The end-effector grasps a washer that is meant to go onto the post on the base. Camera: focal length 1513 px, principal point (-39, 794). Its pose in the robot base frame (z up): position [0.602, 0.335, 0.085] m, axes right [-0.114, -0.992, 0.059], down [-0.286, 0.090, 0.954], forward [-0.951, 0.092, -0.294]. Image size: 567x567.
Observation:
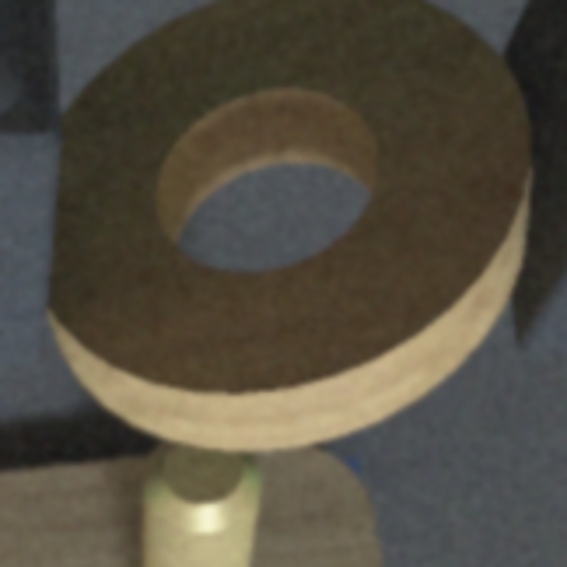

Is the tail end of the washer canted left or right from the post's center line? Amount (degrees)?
left, 11.1°
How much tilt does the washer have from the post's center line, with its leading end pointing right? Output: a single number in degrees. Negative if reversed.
11.1
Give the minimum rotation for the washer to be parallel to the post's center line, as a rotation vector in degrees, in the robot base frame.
[0, -4, -11]
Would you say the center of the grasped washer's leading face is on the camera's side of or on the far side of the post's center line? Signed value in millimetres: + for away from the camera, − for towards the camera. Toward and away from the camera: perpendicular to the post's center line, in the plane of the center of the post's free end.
2.0
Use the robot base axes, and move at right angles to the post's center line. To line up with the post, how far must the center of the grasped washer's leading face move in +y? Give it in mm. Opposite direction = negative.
3.6
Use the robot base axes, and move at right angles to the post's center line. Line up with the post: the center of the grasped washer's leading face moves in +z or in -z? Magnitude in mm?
+z, 1.3 mm
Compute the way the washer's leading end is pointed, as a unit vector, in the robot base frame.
[-0.98, -0.18, 0.06]
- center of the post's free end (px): (203, 469)
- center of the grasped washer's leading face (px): (276, 247)
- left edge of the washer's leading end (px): (51, 264)
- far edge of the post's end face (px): (206, 434)
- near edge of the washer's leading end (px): (254, 452)
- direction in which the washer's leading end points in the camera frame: [0.30, 0.33, 0.90]
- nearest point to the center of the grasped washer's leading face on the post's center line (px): (218, 273)
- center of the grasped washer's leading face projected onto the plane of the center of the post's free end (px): (249, 448)
